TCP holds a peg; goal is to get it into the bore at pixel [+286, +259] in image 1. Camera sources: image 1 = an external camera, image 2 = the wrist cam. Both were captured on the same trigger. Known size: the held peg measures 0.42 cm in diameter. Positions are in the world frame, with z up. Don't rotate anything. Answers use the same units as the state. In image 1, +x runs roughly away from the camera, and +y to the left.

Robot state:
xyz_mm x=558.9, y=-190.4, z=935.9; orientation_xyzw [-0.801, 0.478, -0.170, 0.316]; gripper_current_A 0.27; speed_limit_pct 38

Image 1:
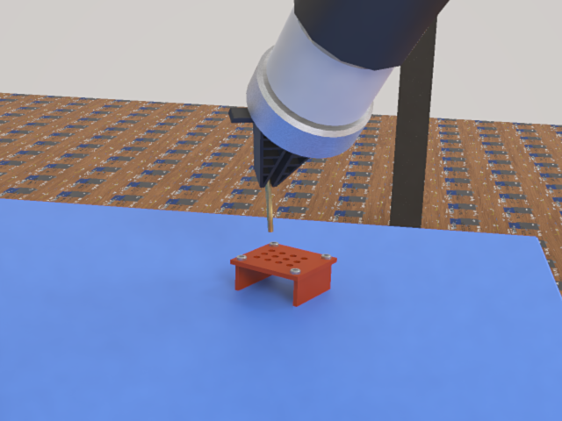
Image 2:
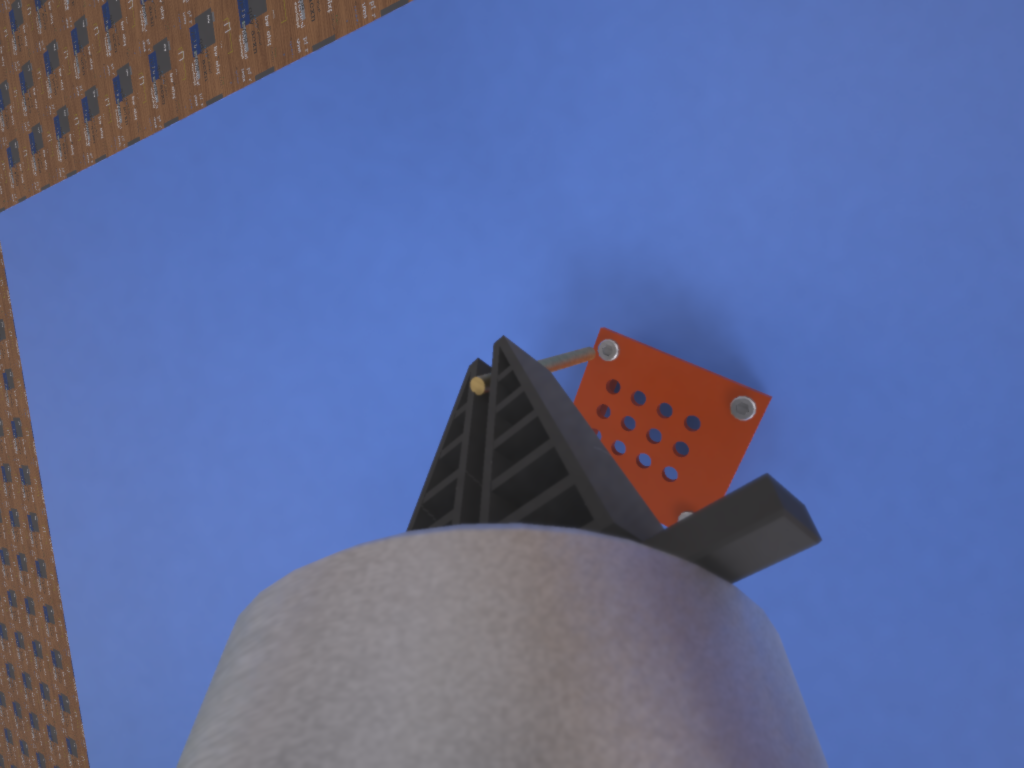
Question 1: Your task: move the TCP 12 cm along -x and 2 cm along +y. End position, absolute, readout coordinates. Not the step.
x=438.9, y=-170.4, z=935.9
